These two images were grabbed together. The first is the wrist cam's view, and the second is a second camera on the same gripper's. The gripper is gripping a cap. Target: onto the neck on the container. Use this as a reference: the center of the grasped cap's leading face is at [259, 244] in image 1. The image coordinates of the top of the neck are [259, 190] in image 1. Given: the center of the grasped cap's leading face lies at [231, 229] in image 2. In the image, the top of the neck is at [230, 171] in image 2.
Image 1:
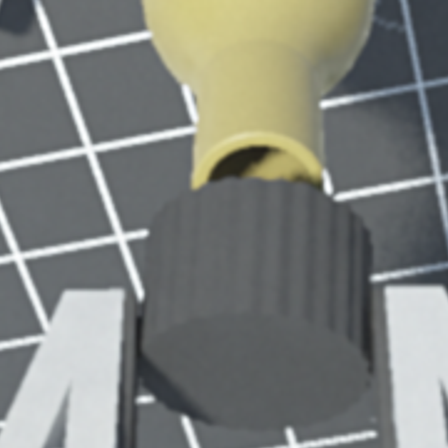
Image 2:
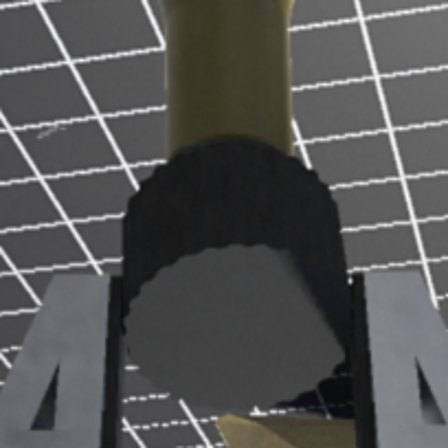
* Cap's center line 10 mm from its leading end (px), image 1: [254, 353]
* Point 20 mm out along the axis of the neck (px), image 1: [259, 350]
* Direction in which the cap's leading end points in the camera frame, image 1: [0.02, -0.88, 0.48]
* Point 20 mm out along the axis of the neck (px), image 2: [234, 389]
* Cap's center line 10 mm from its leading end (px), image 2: [238, 314]
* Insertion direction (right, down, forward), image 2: [-0.04, -0.91, 0.42]
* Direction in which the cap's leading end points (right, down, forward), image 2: [-0.08, -0.73, 0.68]
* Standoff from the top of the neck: 6 mm
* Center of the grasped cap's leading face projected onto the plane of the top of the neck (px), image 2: [229, 165]
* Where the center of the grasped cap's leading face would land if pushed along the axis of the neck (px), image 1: [259, 199]
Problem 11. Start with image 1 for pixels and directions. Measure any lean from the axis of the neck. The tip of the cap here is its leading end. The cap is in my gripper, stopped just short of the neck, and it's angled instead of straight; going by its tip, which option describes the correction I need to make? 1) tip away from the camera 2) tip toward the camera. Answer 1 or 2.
1
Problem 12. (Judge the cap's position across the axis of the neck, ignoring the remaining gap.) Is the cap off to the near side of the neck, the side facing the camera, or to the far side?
far
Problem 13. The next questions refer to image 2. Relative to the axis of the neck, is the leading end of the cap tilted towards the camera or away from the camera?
Away
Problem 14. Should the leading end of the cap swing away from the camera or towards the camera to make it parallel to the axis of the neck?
Towards
